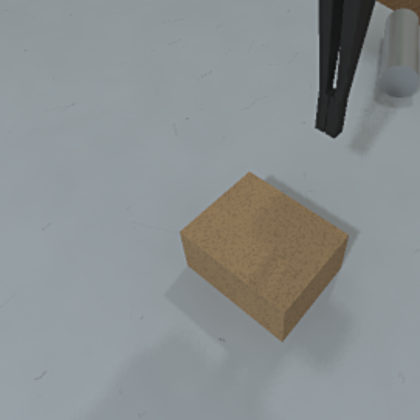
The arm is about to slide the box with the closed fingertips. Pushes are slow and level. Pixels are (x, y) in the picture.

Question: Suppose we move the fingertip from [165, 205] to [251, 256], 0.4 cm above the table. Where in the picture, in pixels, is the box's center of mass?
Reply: [264, 250]

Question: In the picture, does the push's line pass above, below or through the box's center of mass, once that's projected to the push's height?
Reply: Through it

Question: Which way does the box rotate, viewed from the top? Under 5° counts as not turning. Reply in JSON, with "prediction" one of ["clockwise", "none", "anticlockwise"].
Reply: {"prediction": "none"}
